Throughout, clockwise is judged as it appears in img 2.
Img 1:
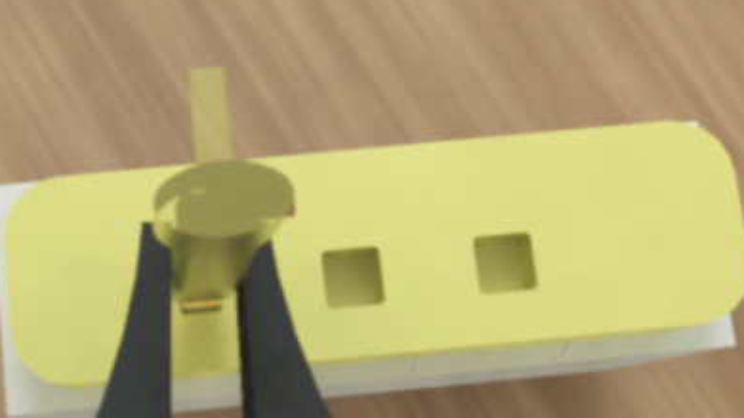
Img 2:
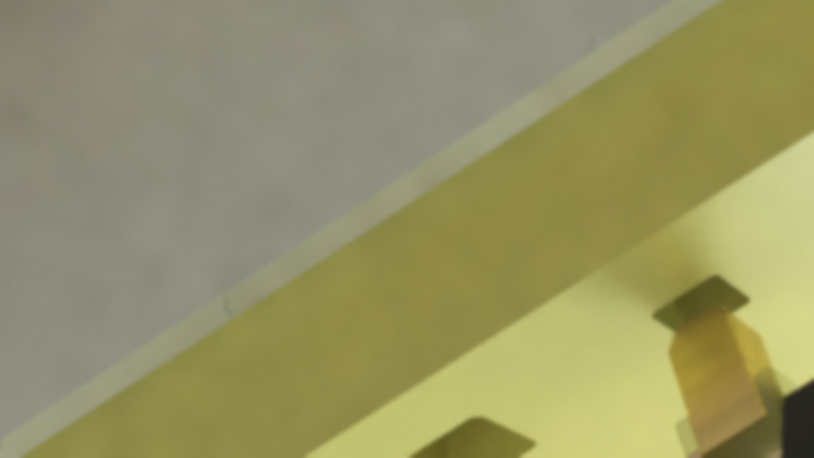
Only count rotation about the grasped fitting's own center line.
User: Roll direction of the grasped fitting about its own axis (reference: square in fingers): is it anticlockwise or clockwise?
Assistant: Anticlockwise
